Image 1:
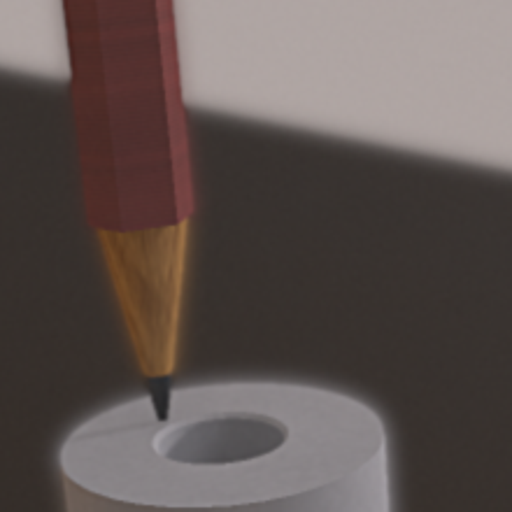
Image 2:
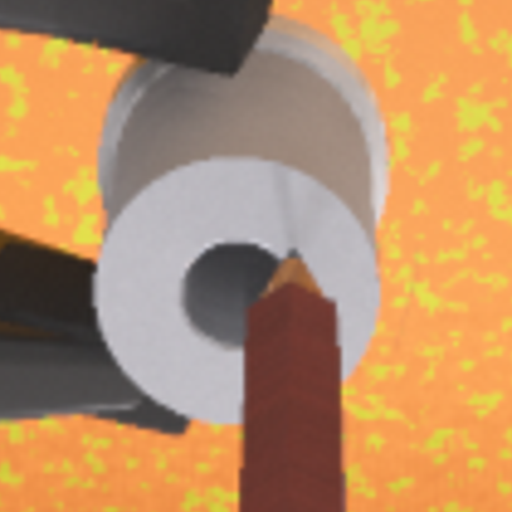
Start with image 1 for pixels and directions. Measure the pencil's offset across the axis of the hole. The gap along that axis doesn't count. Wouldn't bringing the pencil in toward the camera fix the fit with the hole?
Yes
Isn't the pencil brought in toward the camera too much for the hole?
No
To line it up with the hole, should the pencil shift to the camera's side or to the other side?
the camera's side
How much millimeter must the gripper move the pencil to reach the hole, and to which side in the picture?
3.8 mm to the right
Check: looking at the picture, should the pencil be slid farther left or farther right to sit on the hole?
Farther right
